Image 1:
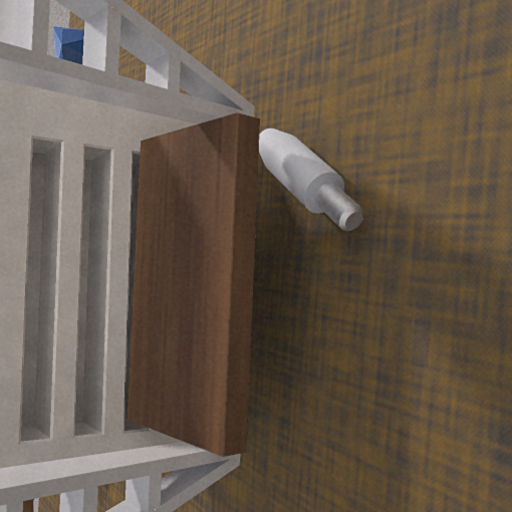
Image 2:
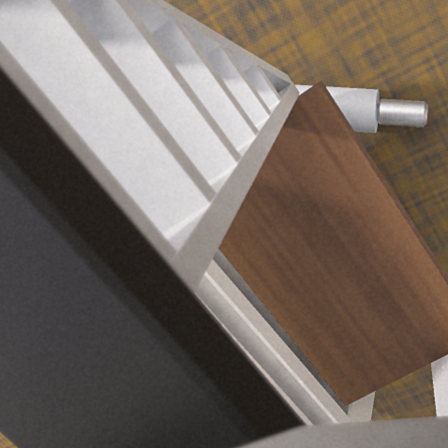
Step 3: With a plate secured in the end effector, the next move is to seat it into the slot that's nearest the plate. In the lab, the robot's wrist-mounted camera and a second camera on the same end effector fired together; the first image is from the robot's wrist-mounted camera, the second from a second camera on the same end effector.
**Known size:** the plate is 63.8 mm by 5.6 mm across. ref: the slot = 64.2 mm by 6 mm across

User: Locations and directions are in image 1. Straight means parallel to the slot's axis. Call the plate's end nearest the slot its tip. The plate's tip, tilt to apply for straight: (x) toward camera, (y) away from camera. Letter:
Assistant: y

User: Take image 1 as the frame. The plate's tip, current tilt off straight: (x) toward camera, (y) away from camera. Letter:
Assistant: x

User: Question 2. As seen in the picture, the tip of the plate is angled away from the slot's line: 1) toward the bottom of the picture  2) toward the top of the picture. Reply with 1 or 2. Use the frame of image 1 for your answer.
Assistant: 2

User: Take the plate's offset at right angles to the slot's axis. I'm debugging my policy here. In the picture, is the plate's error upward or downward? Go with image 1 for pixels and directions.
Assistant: Upward

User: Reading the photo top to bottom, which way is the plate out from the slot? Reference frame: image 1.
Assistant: Toward the top

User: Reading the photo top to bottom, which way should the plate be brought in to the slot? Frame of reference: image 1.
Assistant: Toward the bottom
